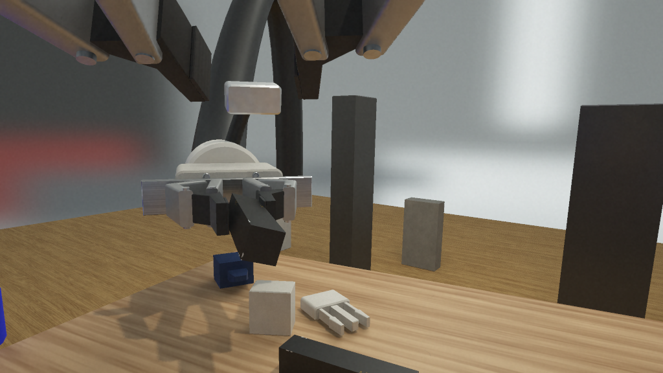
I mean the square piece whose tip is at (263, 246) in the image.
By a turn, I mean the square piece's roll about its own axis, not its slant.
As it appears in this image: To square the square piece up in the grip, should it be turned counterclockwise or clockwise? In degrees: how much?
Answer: Counterclockwise, 17°
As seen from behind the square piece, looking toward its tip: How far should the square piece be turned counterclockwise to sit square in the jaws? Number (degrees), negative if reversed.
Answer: -17
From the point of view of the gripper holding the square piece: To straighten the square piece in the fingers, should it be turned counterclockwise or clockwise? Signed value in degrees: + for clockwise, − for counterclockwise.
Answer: 17
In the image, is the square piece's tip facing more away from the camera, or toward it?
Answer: Toward
